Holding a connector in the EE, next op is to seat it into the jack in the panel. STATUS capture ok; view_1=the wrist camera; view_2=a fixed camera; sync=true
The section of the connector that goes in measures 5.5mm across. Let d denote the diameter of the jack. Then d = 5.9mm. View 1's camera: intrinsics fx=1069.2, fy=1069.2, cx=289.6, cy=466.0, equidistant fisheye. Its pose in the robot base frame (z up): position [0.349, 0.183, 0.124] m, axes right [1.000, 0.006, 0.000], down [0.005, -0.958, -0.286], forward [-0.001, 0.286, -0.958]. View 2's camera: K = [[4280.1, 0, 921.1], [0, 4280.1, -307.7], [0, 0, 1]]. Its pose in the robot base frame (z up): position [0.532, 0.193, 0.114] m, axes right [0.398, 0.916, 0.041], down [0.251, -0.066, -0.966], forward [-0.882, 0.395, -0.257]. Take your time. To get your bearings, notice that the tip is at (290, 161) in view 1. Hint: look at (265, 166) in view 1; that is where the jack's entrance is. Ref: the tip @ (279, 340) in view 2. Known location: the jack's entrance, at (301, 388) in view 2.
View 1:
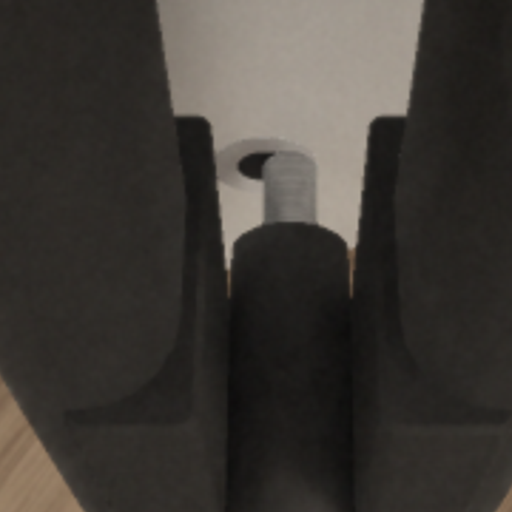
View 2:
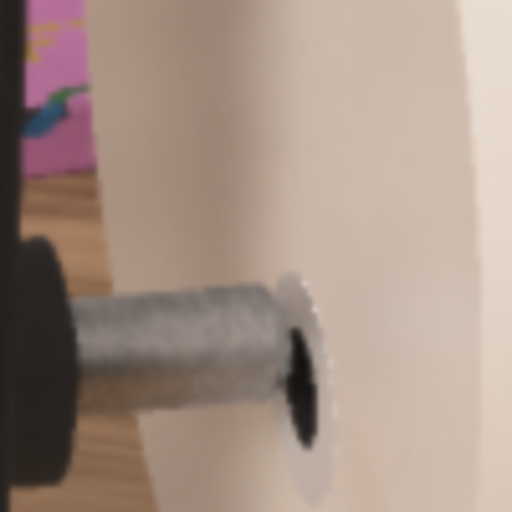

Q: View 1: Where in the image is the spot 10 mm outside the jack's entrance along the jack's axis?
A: (264, 248)
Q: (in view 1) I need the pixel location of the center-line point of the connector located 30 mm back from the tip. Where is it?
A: (290, 434)
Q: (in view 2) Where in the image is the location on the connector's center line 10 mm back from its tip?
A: (69, 358)
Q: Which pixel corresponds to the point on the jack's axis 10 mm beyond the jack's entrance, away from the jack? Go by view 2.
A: (96, 416)
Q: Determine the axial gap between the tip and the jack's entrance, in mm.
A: 2 mm
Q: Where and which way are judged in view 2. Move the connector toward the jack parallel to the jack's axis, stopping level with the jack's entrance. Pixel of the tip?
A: (317, 335)
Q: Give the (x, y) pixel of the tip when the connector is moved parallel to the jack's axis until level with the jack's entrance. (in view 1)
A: (289, 146)
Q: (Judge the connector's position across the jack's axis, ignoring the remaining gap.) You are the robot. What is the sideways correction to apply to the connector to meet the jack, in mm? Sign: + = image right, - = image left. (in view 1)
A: -3 mm
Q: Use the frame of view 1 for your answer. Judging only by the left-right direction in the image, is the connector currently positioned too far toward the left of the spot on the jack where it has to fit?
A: No
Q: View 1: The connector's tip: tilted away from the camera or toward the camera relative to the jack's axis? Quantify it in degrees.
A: away, 2.6°
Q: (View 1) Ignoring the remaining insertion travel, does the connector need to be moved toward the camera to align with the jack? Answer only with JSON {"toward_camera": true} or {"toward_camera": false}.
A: {"toward_camera": false}
